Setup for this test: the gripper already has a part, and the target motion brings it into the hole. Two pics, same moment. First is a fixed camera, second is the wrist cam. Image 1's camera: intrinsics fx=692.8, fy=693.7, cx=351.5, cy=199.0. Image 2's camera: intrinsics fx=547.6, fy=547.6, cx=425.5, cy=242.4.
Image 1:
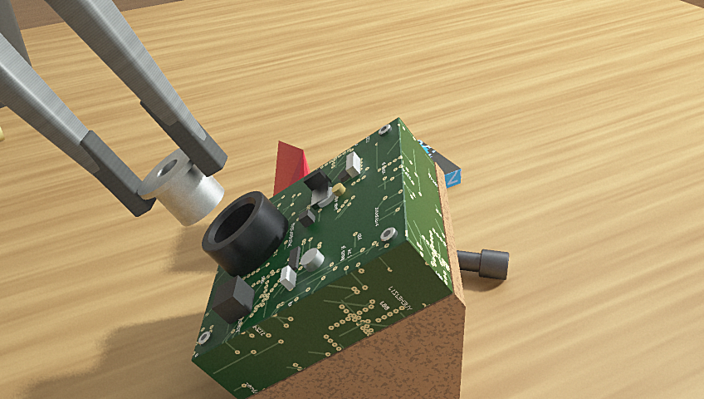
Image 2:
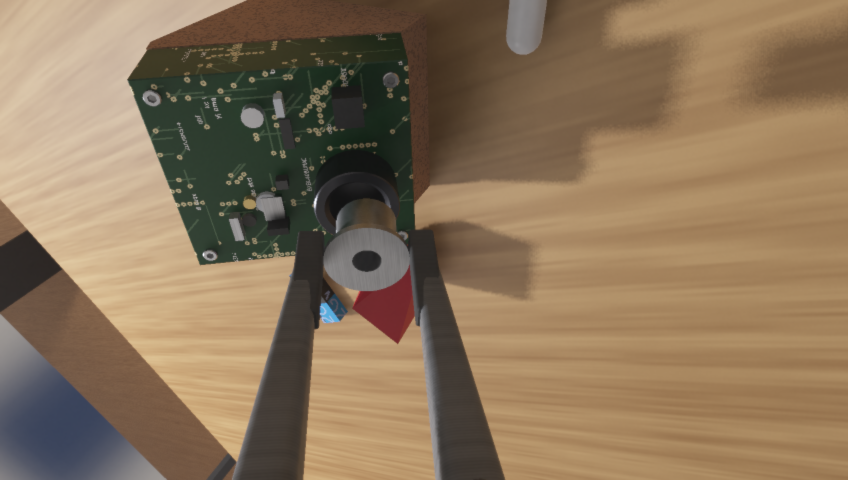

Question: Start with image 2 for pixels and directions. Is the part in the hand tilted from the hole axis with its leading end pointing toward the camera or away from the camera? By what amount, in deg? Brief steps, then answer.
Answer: Leading end at (366, 222)
10 mm back along its center line: (366, 243)
If it were straight, that would be at (368, 243)
The difference has a component of 0.4 px away from the camera
At about 2.61 px/mm, that's 0.4 / 2.61 = 0.2 mm
Its back end leans asin(0.2 / 10) = 1° that way, so its leading end points toward the camera
Answer: Toward, 1 degree

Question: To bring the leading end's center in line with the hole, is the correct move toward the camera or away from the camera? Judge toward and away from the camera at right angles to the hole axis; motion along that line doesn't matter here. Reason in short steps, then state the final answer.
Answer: Image 2: leading end at (366, 222), hole at (357, 208)
Image 1: leading end at (203, 206), hole at (231, 220)
Let g be the gap along the axis, d the offset away from image 2's camera, and s the offset to the right in image 2
s ≈ 2.5 mm
In image 2 it looks 4.3 mm out along the axis: 0.59 g + 0.81 d - 0.01 s = 4.3
In image 1 it looks 9.8 mm out along the axis: 0.94 g + 0.29 d + 0.2 s = 9.8
Solving: g = 10.6 mm, d = -2.4 mm
Answer: Away

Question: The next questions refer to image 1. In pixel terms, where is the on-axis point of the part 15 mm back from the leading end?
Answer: (172, 174)

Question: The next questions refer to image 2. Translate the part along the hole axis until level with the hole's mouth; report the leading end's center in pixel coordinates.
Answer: (364, 201)

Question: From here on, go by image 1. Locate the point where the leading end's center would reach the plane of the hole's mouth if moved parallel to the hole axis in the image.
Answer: (224, 227)

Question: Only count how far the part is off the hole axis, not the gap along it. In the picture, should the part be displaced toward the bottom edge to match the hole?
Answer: No
